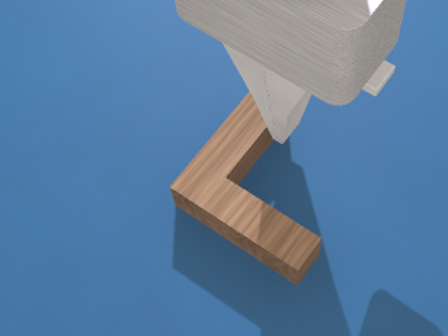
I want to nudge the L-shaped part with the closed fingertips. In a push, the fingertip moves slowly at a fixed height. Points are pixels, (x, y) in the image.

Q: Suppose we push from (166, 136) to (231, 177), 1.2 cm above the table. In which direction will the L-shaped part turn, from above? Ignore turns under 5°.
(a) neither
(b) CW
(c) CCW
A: a
